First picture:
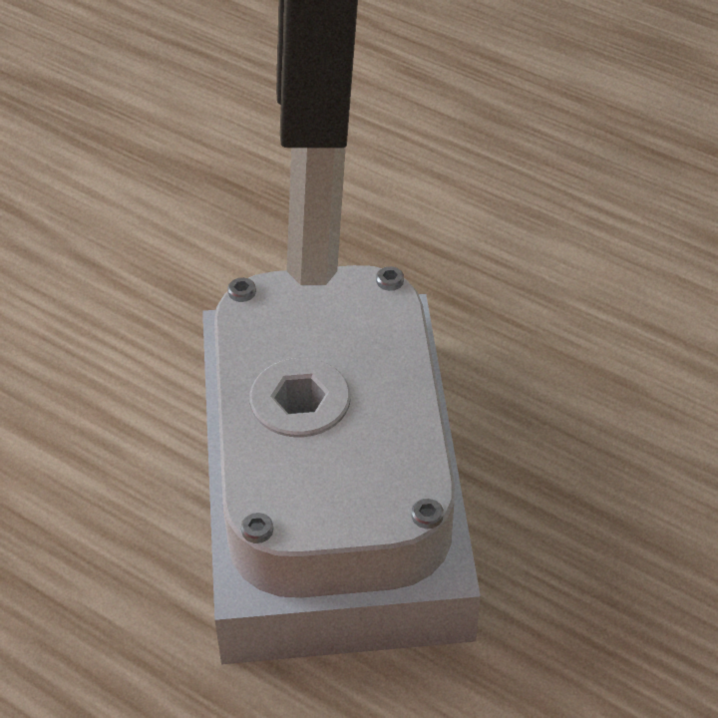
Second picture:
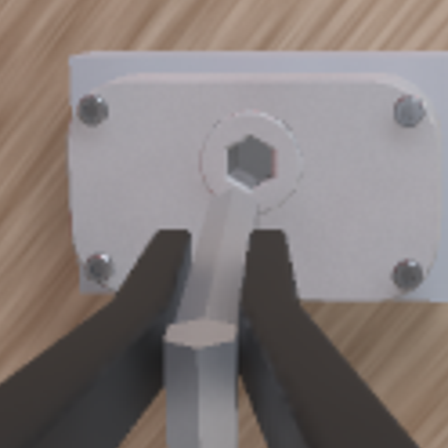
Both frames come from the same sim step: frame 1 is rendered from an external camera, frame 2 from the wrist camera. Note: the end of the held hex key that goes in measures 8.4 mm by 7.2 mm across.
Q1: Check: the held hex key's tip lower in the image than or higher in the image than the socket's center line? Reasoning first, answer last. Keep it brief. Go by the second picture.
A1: Leading end at (234, 213), socket at (250, 163)
Gap along the axis ≈ 27.3 mm
Pushed straight in, it lands at (263, 182)
Its miss has a component of 17.9 px down in the image
Scale that way ≈ 5.74 px/mm
Offset = 17.9 / 5.74 = 3.1 mm
So: lower
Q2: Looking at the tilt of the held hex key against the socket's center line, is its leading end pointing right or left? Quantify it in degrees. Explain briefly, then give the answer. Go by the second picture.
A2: Leading end at (234, 213)
50 mm back along its center line: (208, 337)
If it were straight, that would be at (151, 301)
The difference has a component of 55.7 px right
At about 8.77 px/mm, that's 55.7 / 8.77 = 6.4 mm
Its back end leans asin(6.4 / 50) = 7° that way, so its leading end points left
So: left, 7 degrees
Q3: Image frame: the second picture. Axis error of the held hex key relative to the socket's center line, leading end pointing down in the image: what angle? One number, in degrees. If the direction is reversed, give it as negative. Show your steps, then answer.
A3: Leading end at (234, 213)
50 mm back along its center line: (208, 337)
If it were straight, that would be at (151, 301)
The difference has a component of 35.3 px down in the image
At about 8.71 px/mm, that's 35.3 / 8.71 = 4.1 mm
Its back end leans asin(4.1 / 50) = 5° that way, so its leading end points up in the image
So: -5
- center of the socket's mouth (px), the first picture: (300, 393)
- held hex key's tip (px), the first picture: (311, 273)
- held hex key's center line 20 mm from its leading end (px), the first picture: (317, 171)
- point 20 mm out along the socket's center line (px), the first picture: (295, 316)
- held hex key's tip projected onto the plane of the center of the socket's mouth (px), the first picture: (316, 382)
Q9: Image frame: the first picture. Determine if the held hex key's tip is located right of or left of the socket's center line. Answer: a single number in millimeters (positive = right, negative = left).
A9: +3.0
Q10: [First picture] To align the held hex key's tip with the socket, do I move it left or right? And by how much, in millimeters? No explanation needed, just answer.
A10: left, 3.0 mm
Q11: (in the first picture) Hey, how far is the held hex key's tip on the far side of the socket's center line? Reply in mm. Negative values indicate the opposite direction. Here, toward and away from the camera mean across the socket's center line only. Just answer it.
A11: +2.4
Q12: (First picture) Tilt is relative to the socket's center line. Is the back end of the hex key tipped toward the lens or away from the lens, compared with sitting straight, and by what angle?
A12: Away from the lens, 7°
